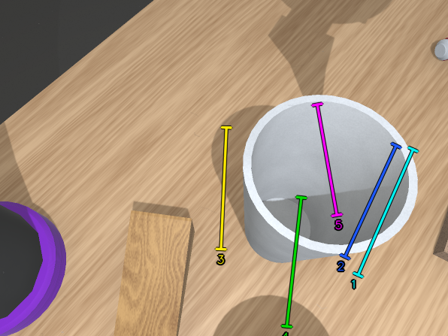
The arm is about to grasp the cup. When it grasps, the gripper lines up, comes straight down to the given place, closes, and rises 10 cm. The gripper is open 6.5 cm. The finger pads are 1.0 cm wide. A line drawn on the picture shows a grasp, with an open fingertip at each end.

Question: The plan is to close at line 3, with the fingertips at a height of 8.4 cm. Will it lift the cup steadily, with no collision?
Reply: No.
